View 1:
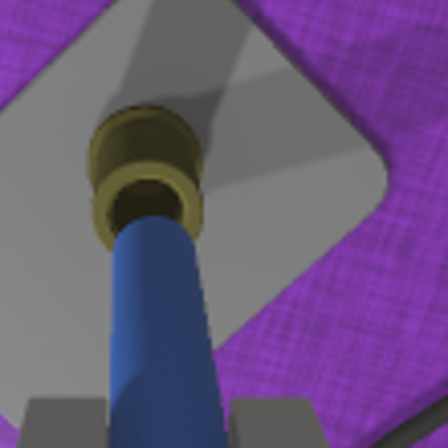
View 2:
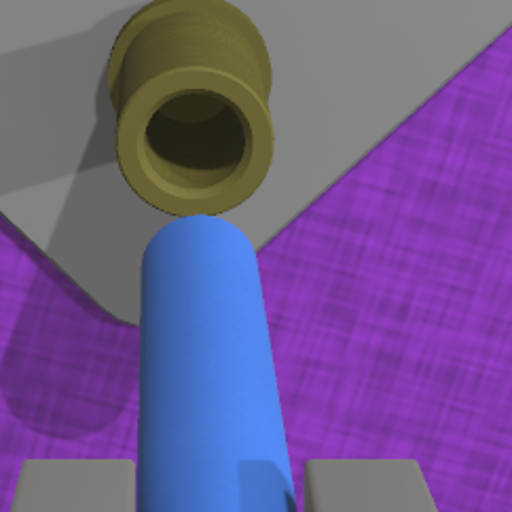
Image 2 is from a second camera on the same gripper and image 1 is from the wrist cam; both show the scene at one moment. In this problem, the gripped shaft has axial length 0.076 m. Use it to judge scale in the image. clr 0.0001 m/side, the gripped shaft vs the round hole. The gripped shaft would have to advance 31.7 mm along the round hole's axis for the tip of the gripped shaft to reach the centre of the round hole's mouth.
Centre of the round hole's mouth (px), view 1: (148, 214)
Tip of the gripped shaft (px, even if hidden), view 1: (154, 253)
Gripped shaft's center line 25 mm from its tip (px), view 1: (158, 317)
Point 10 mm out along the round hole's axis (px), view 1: (149, 232)
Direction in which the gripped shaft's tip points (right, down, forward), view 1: [0.00, -0.23, 0.97]
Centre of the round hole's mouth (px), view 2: (194, 144)
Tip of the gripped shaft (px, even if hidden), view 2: (199, 265)
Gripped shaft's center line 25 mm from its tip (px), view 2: (205, 360)
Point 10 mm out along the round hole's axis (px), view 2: (196, 168)
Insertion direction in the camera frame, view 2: [0.00, -0.25, 0.97]
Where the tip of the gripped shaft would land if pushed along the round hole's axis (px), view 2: (192, 175)
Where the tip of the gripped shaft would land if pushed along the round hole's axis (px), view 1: (149, 192)

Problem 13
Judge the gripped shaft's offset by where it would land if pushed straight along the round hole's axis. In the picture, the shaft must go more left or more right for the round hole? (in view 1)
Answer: More left

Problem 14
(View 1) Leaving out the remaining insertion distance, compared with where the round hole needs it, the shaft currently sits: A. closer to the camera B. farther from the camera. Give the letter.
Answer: A

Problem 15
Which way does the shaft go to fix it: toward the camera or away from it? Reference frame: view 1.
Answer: Away from the camera, 4.6 mm.

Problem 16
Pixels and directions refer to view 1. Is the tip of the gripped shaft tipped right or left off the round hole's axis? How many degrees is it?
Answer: 0°
